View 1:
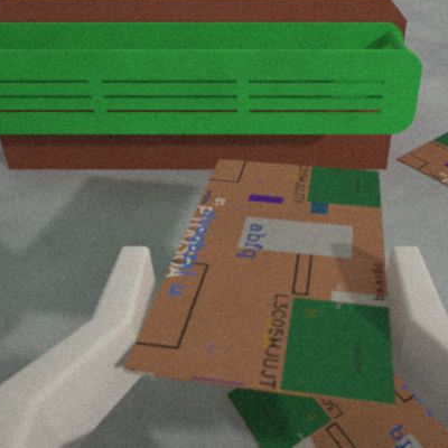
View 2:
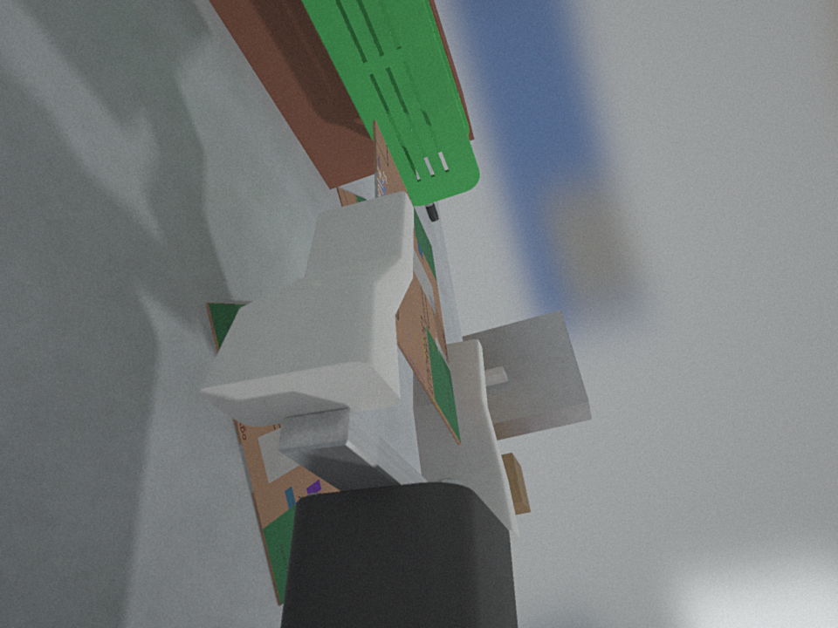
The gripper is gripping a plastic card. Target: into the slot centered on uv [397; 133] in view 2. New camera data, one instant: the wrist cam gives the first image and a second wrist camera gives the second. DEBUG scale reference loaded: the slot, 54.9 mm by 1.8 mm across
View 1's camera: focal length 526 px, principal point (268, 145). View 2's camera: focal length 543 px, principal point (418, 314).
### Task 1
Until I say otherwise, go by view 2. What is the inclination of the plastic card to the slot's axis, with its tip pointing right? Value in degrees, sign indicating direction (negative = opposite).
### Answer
0
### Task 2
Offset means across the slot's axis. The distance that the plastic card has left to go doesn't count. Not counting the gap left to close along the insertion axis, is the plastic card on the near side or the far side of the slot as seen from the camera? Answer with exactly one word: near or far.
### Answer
near
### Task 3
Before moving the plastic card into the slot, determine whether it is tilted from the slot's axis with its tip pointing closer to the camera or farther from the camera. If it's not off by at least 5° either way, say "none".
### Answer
Farther
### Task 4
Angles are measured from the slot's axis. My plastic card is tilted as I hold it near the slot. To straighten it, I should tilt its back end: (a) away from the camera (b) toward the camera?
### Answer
a
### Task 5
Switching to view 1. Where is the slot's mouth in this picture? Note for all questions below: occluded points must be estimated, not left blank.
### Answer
(314, 111)
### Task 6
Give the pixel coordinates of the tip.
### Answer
(297, 165)
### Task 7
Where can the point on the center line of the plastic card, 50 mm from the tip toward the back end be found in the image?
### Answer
(278, 265)
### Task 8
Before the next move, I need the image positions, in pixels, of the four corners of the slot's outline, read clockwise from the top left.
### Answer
(250, 109), (379, 109), (378, 113), (250, 113)
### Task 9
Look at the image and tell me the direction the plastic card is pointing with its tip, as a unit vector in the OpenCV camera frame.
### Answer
[0.14, -0.47, 0.87]
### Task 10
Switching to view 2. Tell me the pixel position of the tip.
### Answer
(405, 189)
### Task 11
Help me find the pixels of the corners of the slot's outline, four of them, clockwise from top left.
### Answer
(369, 76), (373, 74), (420, 179), (417, 181)
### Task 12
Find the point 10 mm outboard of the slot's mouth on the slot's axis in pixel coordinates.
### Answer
(399, 148)
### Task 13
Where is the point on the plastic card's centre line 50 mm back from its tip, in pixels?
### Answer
(415, 286)
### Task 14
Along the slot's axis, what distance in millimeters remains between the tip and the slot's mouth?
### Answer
46.7 mm
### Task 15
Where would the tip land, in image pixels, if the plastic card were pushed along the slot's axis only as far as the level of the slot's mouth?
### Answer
(396, 111)
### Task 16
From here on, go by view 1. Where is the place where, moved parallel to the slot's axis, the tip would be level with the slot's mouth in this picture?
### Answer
(292, 104)
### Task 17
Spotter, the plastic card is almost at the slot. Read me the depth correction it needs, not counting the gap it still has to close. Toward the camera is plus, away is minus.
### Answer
-4.6 mm
